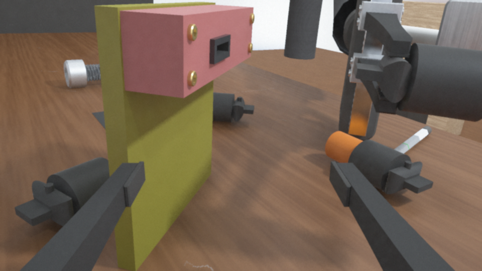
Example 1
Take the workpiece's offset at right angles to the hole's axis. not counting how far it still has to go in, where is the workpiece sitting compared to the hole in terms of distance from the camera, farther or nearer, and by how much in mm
farther, 8.7 mm

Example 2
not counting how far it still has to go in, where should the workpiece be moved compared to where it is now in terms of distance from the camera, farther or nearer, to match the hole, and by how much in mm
nearer, 8.7 mm

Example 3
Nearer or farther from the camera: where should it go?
nearer

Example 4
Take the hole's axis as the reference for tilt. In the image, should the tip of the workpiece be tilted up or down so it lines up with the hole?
down

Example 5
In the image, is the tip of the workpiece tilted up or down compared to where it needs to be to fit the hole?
up

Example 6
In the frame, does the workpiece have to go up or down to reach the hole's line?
It has to go up in the frame.

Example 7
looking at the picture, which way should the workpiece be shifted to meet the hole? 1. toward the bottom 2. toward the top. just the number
2
